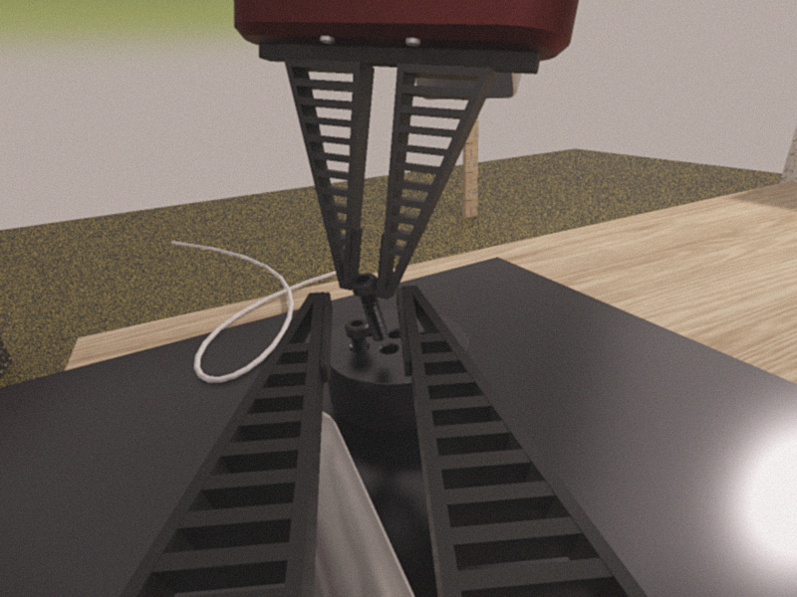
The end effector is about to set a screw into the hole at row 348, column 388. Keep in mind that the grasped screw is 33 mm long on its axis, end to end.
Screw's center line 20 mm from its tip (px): (370, 302)
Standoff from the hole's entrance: 10.2 mm
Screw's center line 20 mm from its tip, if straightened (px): (377, 299)
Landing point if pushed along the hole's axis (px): (382, 355)

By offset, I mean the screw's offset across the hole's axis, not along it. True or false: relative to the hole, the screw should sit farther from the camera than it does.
True

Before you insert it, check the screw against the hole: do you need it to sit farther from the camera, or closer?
Farther

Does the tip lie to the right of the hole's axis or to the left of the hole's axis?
Left

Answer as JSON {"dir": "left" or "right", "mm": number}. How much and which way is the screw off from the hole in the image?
{"dir": "left", "mm": 3.6}

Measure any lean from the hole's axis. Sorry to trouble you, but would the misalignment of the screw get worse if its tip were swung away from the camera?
Yes

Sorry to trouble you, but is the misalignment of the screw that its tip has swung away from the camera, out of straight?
Yes

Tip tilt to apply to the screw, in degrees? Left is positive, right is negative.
+10°
